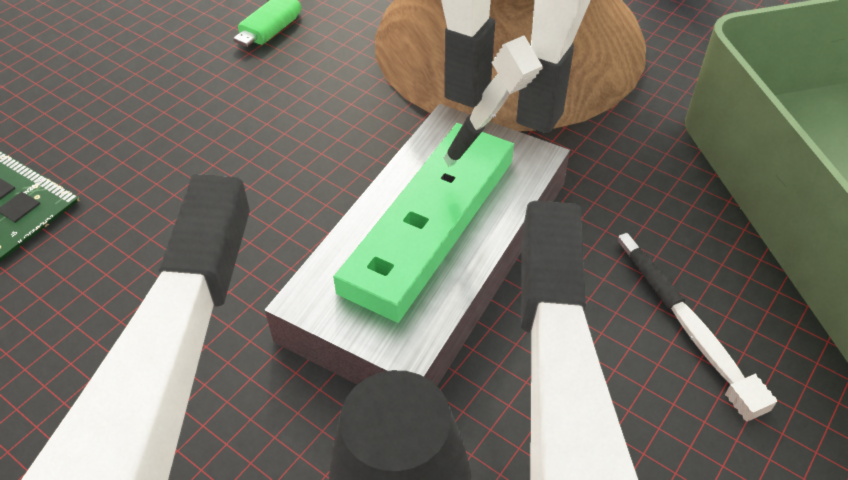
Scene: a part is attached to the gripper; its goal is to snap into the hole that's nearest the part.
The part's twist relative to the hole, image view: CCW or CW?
CW

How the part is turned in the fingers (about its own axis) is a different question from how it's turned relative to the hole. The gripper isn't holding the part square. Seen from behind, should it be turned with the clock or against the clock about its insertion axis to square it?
It should be turned against the clock.

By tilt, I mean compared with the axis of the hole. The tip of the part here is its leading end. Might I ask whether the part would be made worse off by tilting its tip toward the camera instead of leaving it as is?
No

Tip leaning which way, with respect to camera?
Away from the camera.

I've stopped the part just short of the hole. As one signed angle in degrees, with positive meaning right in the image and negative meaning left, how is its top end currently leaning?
13.4°

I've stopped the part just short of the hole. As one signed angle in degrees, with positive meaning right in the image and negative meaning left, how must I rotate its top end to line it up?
-13.4°

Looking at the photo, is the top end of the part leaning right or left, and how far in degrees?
Right, 13.4°
